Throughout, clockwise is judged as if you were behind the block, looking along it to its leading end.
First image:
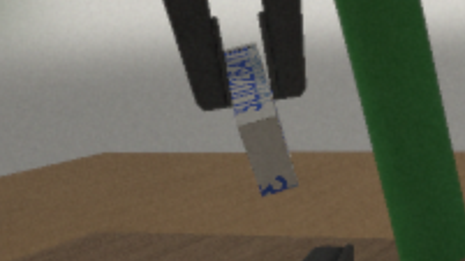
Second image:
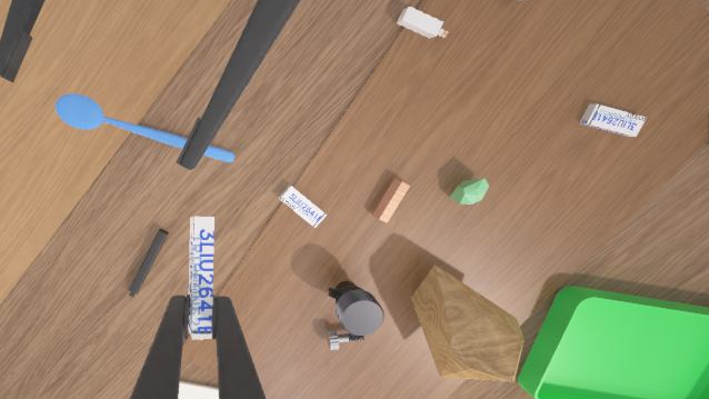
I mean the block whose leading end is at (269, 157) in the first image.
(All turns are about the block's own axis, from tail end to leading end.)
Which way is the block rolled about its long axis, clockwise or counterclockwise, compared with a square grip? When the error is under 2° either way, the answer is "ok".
clockwise
